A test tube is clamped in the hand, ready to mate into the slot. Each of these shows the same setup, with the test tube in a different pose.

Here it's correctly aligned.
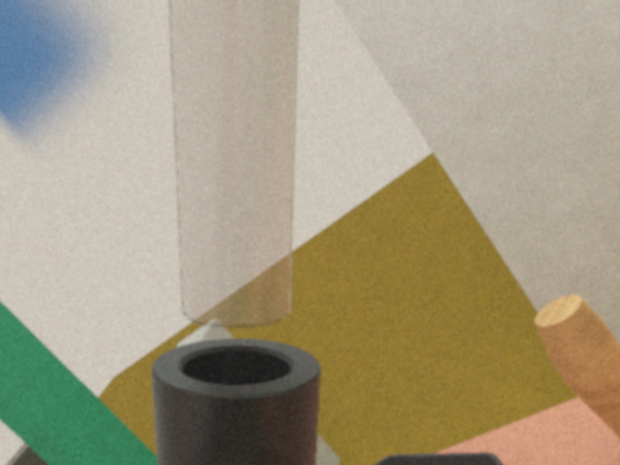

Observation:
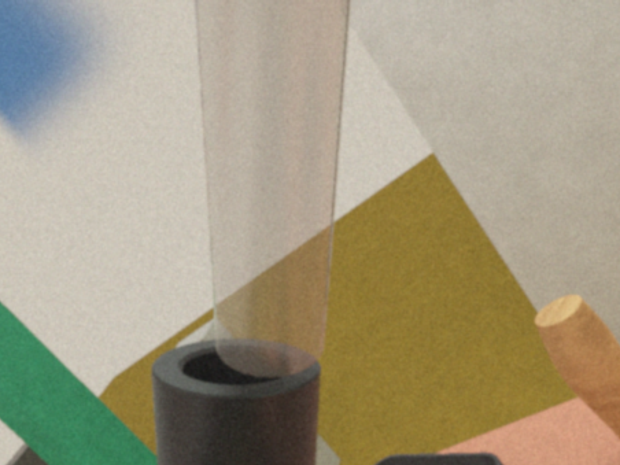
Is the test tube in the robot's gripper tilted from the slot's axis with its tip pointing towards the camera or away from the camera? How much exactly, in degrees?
18° away

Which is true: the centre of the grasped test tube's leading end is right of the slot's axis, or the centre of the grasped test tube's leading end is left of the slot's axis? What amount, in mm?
6.4 mm right

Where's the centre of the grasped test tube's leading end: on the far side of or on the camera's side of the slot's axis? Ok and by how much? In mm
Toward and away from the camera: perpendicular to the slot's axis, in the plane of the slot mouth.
1.0 mm to the camera's side
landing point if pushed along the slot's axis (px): (269, 365)

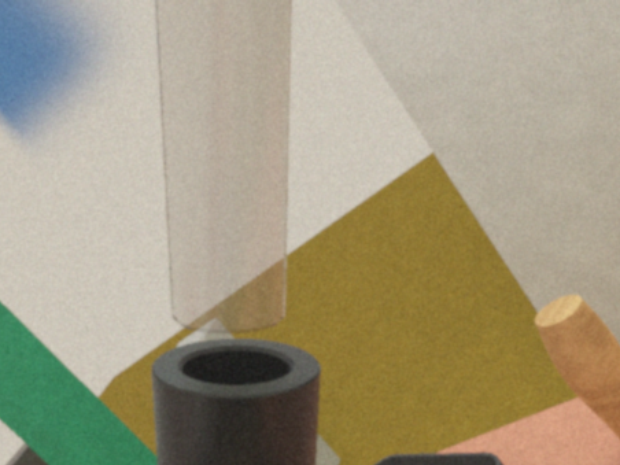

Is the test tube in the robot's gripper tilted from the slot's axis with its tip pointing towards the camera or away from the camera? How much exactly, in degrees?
0°

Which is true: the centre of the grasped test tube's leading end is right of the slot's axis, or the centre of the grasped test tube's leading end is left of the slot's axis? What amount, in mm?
1.4 mm left

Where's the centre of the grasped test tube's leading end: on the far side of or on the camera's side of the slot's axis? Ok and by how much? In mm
5.1 mm to the camera's side
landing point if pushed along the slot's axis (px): (229, 373)
